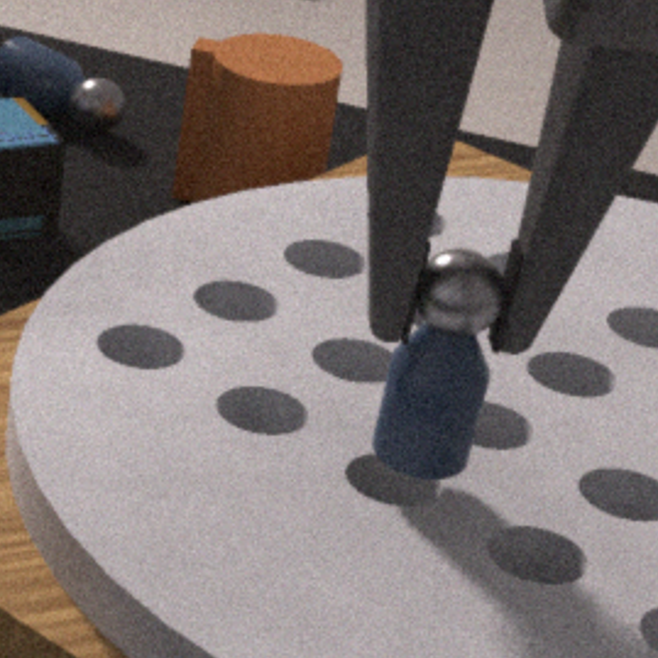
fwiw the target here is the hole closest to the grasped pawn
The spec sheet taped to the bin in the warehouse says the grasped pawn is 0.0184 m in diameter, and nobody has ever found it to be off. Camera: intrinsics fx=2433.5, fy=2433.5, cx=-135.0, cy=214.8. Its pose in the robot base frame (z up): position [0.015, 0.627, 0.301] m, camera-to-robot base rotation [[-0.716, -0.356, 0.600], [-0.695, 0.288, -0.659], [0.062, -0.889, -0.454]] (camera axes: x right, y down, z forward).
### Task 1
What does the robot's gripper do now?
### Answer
Swing the grasped pawn's back end 2 deg left, pivoting on its lower end. Shift the grasped pawn 3.8 mm left. Then slide it straight in.
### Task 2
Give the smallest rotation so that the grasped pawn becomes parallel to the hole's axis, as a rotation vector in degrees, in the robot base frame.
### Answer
[0, 3, 0]
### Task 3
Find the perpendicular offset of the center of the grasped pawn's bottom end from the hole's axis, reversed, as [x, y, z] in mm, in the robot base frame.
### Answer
[3.1, 2.2, 0.0]
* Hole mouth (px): (393, 479)
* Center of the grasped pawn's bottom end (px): (419, 453)
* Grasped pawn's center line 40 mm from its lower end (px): (463, 274)
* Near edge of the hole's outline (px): (388, 504)
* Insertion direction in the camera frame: [-0.06, 0.89, 0.45]
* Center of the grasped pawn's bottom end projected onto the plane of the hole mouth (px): (413, 482)
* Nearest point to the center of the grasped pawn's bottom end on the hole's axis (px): (399, 450)
